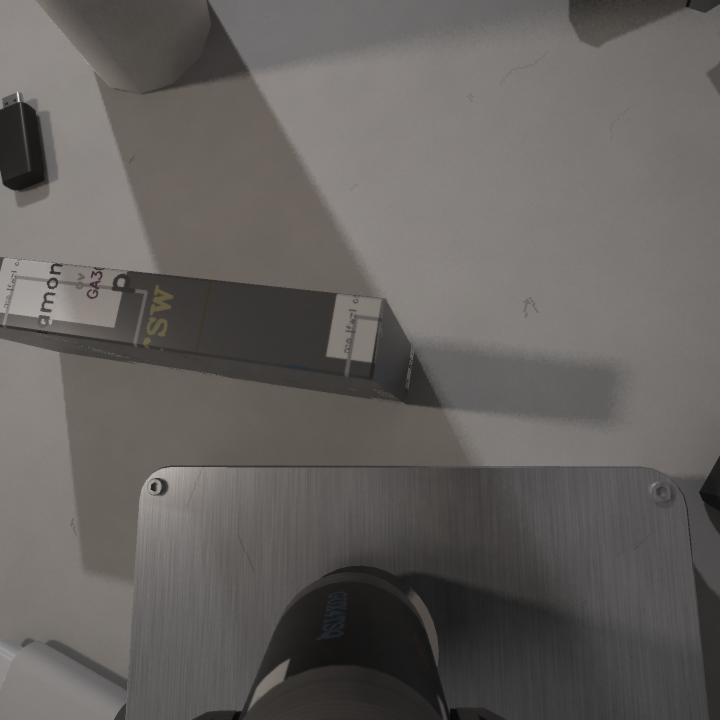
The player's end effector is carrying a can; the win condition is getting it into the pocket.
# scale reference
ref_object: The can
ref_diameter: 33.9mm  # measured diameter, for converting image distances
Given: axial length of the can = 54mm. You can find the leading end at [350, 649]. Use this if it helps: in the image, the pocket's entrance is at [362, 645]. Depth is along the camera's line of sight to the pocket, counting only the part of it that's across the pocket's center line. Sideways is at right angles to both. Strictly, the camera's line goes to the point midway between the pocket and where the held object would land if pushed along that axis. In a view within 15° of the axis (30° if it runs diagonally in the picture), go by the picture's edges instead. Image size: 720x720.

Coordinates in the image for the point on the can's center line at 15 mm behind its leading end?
[348, 685]
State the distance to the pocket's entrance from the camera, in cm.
14.2 cm
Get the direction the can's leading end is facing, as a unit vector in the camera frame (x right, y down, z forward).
[0.01, 0.09, 1.00]
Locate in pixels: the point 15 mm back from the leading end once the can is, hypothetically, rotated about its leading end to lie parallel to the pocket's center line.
[334, 678]
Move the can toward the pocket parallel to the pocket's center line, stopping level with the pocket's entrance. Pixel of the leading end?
[360, 633]
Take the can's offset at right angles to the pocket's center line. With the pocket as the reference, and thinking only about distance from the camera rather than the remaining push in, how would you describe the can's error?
Closer to the camera than the target
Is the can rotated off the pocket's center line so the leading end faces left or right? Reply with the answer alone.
Left
